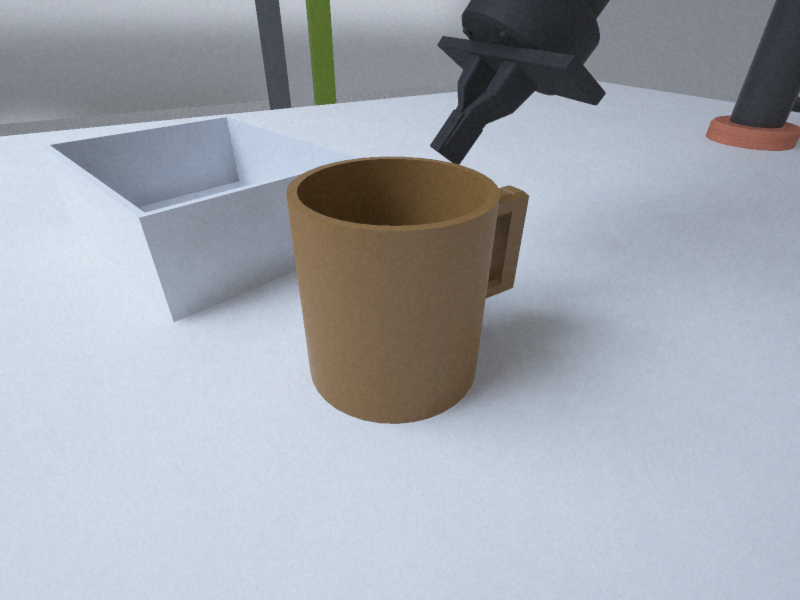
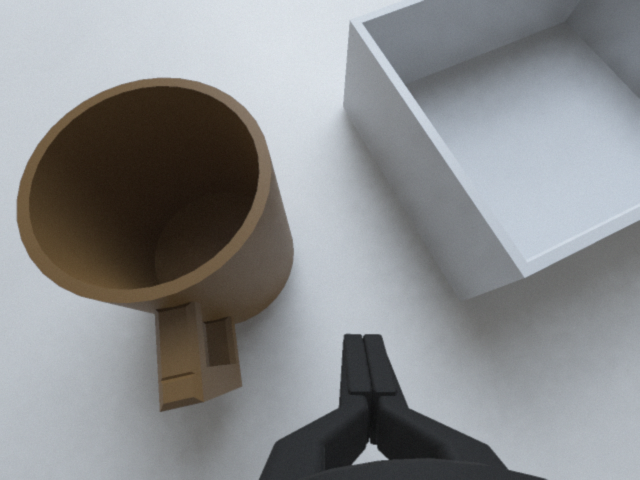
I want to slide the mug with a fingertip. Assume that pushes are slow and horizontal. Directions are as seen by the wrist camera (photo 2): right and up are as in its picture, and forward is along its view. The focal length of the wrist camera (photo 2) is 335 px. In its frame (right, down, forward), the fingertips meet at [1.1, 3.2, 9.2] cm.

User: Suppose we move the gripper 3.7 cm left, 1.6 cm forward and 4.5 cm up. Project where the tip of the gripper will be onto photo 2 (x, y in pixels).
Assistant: [240, 200]

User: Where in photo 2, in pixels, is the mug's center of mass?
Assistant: [201, 244]

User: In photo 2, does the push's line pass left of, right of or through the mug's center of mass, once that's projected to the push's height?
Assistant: Right of it

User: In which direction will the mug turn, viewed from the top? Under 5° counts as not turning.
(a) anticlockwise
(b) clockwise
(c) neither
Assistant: a
